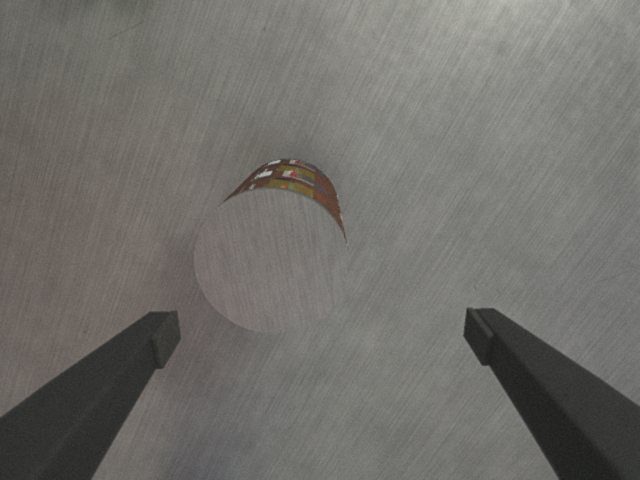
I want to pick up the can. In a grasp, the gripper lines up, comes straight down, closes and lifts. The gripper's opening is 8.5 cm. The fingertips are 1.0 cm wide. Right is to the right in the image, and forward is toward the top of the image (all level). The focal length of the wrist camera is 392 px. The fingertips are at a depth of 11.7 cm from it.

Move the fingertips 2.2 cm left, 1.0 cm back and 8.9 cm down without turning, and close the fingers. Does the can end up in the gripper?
Yes.

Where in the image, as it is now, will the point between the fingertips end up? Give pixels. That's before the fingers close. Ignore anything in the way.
(279, 251)

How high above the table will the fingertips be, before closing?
9.0 cm
